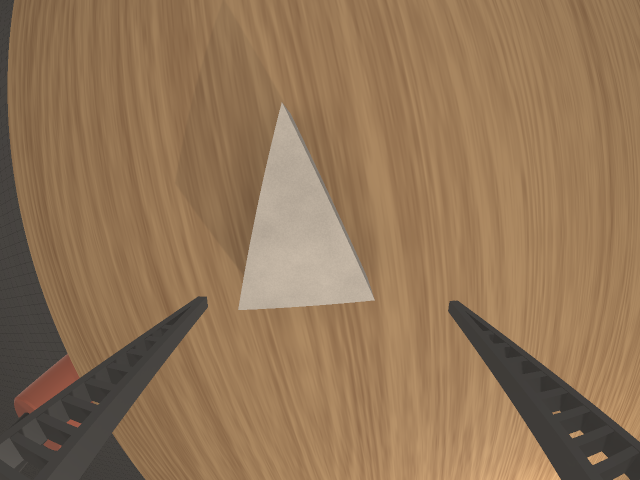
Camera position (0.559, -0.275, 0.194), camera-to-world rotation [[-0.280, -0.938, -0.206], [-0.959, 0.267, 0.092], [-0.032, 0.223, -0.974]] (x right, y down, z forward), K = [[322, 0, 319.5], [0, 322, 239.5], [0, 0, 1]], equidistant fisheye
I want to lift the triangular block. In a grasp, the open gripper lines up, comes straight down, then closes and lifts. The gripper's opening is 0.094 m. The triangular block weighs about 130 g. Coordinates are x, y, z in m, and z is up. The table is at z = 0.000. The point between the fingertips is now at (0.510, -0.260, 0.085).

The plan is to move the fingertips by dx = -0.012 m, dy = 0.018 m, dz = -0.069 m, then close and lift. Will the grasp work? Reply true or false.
true

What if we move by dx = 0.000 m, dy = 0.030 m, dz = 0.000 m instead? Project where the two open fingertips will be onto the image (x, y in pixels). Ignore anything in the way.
(150, 315) and (375, 327)

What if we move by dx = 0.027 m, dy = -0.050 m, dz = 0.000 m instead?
(310, 197) and (546, 207)

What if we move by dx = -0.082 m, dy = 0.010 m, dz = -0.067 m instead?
(277, 372) and (416, 372)
